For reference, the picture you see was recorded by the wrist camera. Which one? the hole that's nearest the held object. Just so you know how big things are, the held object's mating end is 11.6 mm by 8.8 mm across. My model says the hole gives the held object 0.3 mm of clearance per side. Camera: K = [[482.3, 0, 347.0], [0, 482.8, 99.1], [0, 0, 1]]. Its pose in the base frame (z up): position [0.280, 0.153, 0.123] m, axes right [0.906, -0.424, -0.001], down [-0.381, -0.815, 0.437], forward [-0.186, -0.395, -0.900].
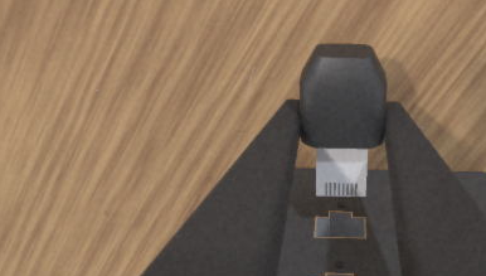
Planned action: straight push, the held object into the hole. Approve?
Yes. It's lined up and straight, so slide it straight in.
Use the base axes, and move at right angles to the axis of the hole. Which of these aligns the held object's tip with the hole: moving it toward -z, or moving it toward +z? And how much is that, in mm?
+z, 0.3 mm
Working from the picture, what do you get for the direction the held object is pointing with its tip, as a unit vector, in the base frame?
[-0.44, -0.90, 0.00]
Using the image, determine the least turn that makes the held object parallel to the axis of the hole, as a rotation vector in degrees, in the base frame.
[0, 0, 0]
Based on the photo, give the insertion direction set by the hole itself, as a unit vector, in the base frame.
[-0.44, -0.90, 0.00]
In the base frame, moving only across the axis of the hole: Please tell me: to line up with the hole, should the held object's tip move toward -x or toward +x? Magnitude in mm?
0.0 mm
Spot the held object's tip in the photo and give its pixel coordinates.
(341, 188)
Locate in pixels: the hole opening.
(340, 227)
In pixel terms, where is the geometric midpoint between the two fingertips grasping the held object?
(342, 108)
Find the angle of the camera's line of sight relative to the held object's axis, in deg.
54°
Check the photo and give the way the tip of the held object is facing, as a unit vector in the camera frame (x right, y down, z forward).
[-0.02, 0.90, 0.44]
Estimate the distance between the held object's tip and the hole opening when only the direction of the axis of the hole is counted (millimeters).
11.7 mm
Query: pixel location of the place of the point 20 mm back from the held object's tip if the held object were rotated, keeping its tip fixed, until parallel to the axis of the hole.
(342, 115)
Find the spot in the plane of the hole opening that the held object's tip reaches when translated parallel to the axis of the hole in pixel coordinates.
(340, 226)
